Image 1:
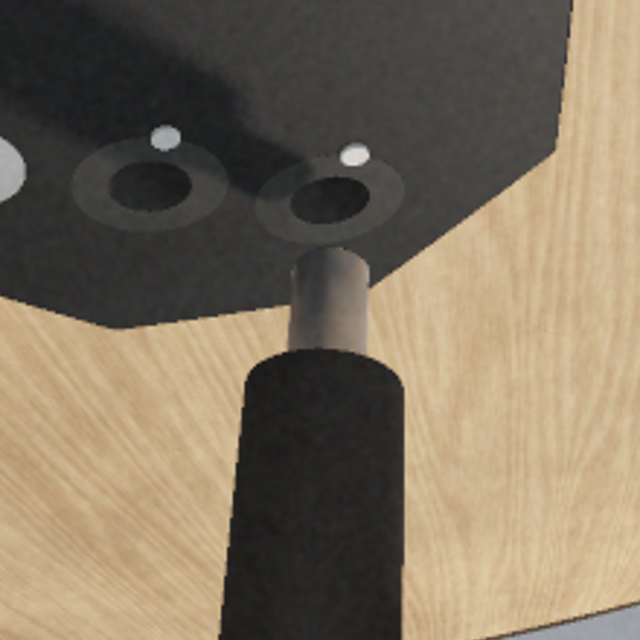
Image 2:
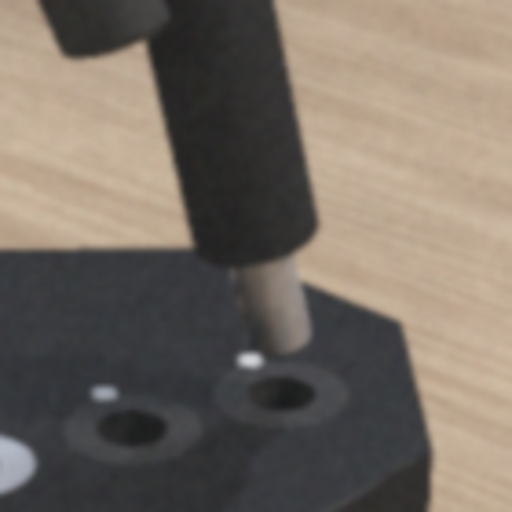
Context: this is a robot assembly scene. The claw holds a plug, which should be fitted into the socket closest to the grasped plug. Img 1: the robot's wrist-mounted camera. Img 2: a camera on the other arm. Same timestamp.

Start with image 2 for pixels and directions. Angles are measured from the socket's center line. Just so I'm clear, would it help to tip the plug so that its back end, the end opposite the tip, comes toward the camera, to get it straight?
No

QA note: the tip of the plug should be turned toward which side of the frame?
Left

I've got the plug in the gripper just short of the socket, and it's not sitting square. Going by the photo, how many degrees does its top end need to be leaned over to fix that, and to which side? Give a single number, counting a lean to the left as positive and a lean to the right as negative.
-11.5°

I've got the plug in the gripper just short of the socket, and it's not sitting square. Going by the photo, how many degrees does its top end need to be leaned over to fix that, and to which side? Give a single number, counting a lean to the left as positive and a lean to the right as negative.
-11.5°

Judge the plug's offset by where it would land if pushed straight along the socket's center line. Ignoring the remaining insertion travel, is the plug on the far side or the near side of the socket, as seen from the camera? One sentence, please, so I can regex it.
It is on the near side.
